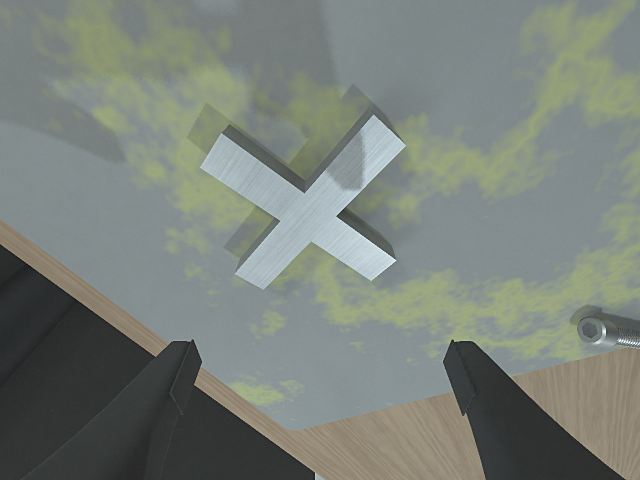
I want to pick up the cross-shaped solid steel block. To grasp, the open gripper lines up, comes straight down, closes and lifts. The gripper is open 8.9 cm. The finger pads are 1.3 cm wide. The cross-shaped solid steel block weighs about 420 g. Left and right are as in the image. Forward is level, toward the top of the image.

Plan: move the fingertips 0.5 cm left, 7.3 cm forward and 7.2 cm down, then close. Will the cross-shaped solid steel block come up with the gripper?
No.

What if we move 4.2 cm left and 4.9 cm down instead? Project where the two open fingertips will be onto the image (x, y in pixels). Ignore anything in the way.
(145, 263) and (326, 263)

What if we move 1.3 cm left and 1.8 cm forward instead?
(143, 316) and (418, 316)

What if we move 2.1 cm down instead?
(215, 306) and (429, 306)
